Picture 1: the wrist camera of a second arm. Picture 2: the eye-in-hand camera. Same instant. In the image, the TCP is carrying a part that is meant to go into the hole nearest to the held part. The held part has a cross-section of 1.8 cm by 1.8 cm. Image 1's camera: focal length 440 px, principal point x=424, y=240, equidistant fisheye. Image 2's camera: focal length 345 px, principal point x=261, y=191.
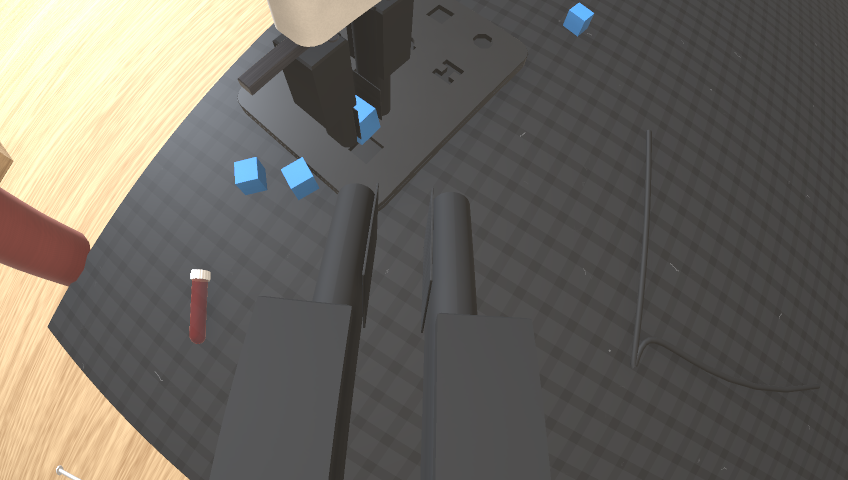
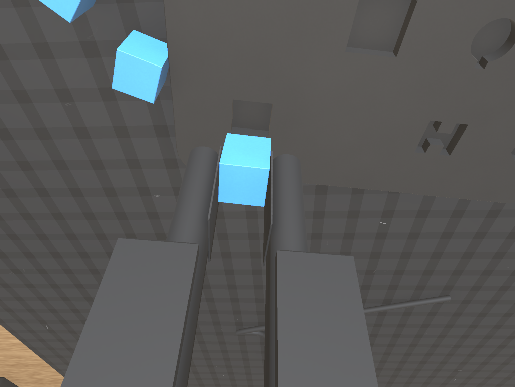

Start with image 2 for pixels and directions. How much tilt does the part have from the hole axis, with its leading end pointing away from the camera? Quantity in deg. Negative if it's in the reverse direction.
+5.0
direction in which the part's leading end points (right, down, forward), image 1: [0.06, 0.30, 0.95]
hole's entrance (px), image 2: x=251, y=119
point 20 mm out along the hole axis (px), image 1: x=363, y=134
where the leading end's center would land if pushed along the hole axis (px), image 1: x=365, y=148
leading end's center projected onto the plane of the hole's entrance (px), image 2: x=250, y=119
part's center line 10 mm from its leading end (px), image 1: x=359, y=121
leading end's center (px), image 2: x=247, y=153
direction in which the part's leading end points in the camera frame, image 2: [0.05, -0.62, 0.78]
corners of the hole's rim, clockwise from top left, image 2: x=232, y=99, x=272, y=103, x=268, y=137, x=231, y=133
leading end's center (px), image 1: x=362, y=129
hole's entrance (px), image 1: x=366, y=148
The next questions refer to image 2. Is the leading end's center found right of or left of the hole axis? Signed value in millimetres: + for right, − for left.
-0.1
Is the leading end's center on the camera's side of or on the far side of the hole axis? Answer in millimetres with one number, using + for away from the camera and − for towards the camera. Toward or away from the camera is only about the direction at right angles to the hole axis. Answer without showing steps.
-0.1
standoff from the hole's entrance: 27.7 mm
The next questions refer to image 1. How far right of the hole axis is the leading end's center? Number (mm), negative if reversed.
-0.1
